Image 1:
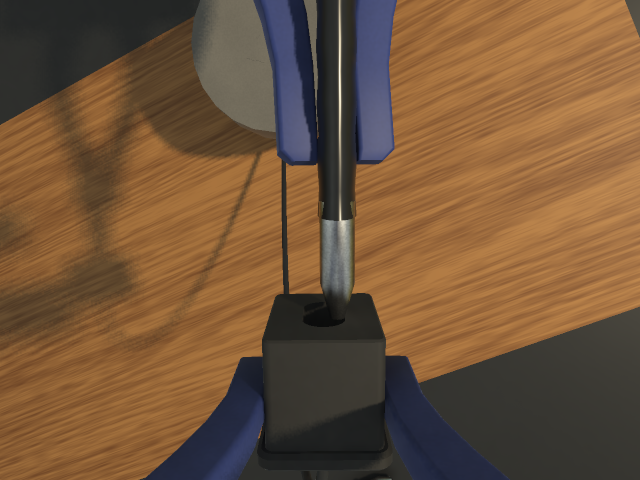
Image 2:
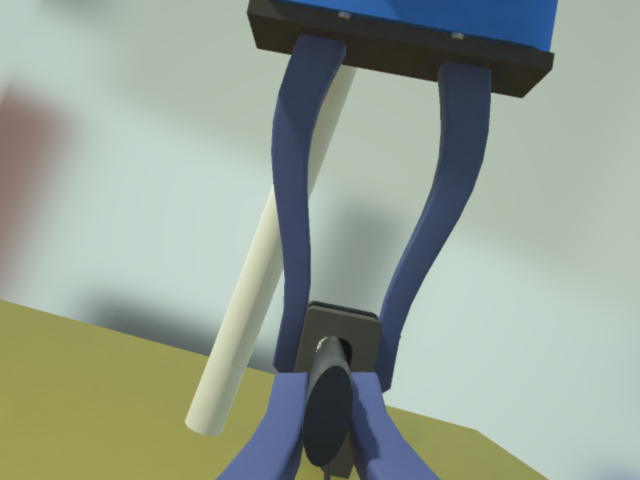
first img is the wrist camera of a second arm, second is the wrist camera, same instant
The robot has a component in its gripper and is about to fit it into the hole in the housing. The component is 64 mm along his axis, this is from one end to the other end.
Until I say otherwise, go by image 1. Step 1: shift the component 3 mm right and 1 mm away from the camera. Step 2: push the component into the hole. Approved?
Not yet. That move goes the wrong way. Shift the component 3 mm left and 1 mm away from the camera. Then guide it straight in.
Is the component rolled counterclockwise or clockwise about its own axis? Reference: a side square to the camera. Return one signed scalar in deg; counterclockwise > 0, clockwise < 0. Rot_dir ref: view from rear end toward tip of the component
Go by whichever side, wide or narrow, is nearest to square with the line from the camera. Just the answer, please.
0
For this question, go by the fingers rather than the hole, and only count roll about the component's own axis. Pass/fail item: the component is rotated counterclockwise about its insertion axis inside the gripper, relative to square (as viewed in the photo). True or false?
False
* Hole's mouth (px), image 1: [323, 313]
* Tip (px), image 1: [337, 314]
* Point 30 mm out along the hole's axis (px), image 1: [322, 159]
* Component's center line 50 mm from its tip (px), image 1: [336, 43]
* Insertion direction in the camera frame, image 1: [0.01, 0.98, 0.18]
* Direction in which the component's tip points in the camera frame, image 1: [0.01, 0.98, 0.18]
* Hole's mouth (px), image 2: [335, 364]
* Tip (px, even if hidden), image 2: [326, 358]
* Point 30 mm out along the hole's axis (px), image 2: [338, 384]
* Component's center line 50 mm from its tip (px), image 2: [327, 395]
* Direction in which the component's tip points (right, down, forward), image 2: [0.01, 0.11, 0.99]
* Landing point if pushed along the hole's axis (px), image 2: [326, 358]
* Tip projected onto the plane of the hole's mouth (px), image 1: [337, 315]
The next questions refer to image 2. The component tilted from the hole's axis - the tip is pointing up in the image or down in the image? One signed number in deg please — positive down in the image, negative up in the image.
0
